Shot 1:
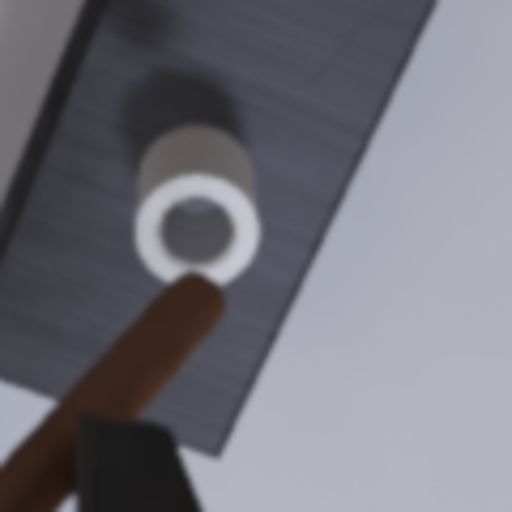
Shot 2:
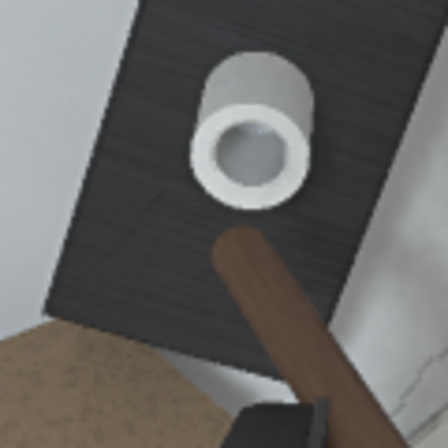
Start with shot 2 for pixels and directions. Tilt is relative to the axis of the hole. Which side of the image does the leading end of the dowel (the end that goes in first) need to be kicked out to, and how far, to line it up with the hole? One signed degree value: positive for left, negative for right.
-20°
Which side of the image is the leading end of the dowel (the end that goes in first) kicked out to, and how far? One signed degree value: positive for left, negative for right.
20°
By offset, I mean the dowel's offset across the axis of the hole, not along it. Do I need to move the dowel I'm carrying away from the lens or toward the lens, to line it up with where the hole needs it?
I need to move it toward the lens.
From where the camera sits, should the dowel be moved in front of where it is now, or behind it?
in front
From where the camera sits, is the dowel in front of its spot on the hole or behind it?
behind
